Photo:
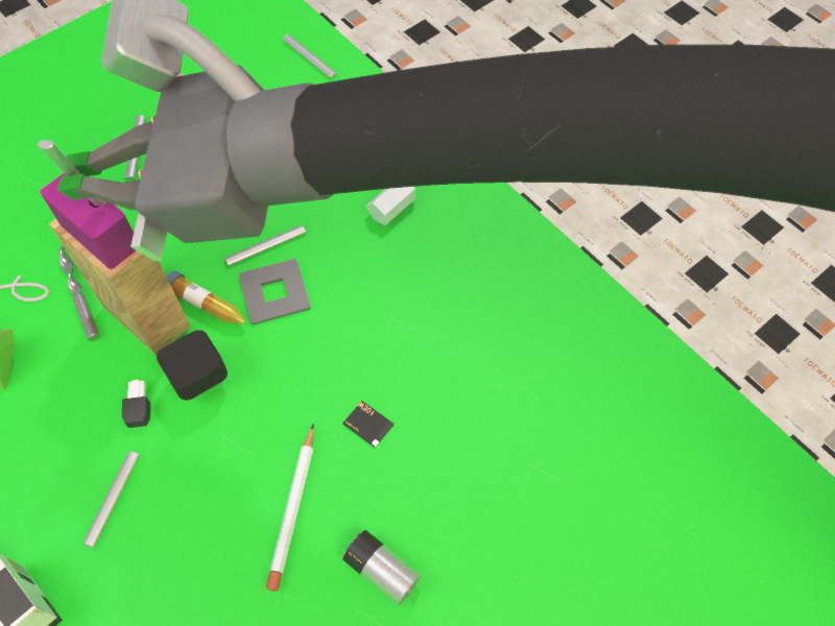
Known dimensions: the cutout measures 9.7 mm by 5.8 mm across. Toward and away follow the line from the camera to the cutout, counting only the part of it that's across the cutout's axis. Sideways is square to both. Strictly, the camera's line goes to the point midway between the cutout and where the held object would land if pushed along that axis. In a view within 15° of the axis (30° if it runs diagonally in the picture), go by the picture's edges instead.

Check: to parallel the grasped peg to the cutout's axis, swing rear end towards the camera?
no

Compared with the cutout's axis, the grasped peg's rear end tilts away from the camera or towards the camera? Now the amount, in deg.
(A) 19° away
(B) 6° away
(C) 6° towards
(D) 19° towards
C

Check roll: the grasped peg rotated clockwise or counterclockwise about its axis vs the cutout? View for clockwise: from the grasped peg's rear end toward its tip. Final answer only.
counterclockwise

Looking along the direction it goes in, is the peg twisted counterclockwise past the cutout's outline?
Yes.

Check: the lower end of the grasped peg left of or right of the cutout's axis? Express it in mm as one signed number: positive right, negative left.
3

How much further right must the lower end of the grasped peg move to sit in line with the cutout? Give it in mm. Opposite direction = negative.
-3

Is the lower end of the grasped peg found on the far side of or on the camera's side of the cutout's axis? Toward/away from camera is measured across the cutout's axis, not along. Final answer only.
camera's side

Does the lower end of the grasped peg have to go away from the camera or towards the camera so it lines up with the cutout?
away

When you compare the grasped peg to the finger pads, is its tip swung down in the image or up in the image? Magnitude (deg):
0°

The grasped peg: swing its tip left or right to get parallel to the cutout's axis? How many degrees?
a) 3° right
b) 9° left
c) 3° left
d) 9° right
b

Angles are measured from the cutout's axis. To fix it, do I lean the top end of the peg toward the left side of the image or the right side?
Right side

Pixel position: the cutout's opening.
(94, 202)

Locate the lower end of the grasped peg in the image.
(99, 202)

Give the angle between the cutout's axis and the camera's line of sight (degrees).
41°

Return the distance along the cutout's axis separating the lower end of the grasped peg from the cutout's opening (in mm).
6 mm

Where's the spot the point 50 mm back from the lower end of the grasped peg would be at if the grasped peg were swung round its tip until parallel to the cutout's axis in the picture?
(72, 152)

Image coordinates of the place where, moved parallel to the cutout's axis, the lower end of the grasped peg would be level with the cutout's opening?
(102, 208)
